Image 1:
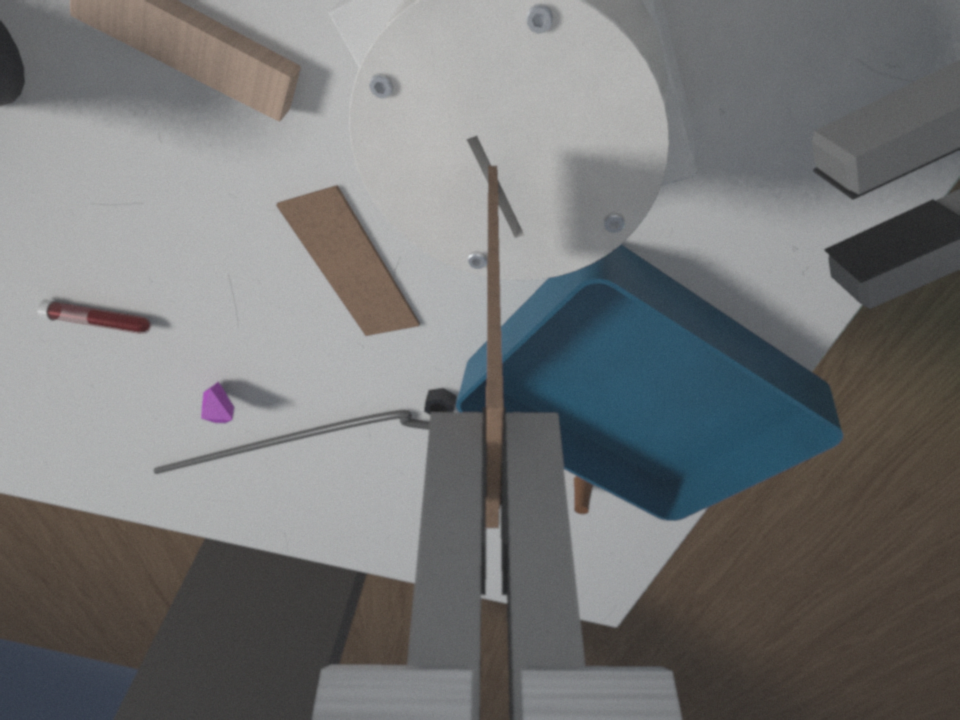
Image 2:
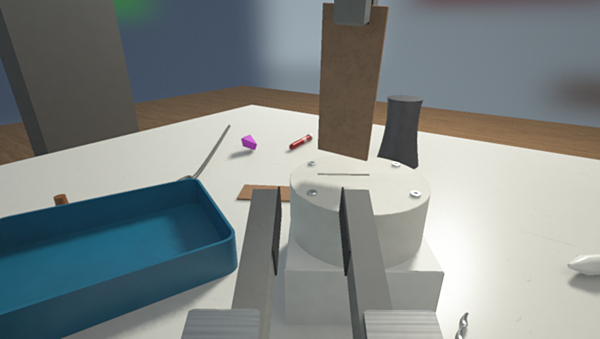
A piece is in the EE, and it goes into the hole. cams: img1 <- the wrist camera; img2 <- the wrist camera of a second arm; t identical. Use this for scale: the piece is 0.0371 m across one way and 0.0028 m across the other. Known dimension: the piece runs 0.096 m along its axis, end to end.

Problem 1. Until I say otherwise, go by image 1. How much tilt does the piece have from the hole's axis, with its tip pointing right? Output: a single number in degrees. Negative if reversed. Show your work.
Tip at (492, 222)
50 mm back along its center line: (492, 326)
If it were straight, that would be at (460, 337)
The difference has a component of 27.7 px right
At about 4.01 px/mm, that's 27.7 / 4.01 = 6.9 mm
Its rear end leans asin(6.9 / 50) = 8° that way, so its tip points left
Answer: -8
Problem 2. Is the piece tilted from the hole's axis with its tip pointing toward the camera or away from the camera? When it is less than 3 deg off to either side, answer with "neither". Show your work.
If it were straight, the piece would be seen about 36° from end-on
It's seen about 30° from end-on
Its rear end leans 36 - 30 = 6° toward the camera, so its tip points away from the camera
Answer: away
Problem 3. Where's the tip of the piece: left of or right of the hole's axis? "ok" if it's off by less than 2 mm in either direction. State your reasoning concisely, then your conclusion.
Tip at (492, 222), hole at (497, 189)
Gap along the axis ≈ 15.7 mm
Pushed straight in, it lands at (499, 194)
Its miss has a component of 3.8 px right
Scale that way ≈ 3.13 px/mm
Offset = 3.8 / 3.13 = 1.2 mm
Answer: ok
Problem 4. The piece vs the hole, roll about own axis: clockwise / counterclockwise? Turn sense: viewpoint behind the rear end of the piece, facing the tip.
clockwise
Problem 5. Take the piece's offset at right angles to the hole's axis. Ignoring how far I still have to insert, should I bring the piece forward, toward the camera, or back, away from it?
I should bring it forward.
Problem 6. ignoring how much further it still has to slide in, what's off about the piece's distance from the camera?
it's too far
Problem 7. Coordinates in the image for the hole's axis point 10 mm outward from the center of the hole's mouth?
(492, 207)
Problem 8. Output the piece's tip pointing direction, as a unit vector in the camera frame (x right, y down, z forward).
[0.01, -0.67, 0.74]
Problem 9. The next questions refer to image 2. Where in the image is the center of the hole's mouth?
(343, 174)
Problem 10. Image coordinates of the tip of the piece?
(342, 154)
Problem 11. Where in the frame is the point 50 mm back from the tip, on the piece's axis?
(347, 85)
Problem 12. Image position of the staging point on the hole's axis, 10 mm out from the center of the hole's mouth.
(344, 161)
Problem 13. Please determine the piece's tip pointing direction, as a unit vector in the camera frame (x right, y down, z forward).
[-0.01, 0.84, 0.54]
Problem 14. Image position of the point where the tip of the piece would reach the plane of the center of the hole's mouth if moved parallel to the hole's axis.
(340, 174)
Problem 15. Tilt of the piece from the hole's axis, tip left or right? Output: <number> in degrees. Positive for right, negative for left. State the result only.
-1
